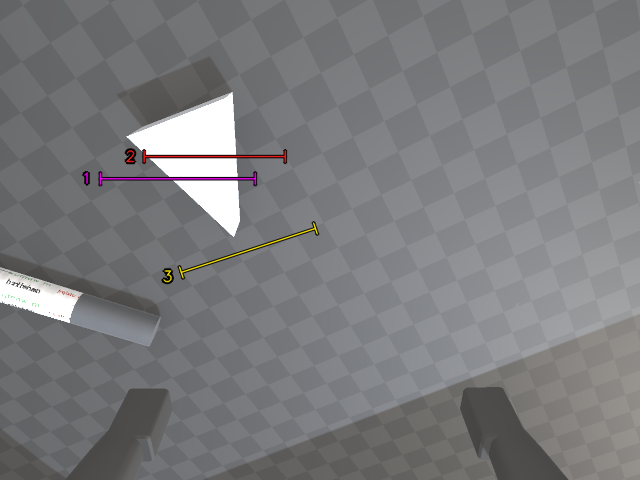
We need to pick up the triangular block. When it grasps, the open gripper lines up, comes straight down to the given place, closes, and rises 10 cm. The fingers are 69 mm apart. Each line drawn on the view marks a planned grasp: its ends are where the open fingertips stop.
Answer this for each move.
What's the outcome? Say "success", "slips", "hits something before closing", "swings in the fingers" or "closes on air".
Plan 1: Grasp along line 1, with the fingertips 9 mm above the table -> success
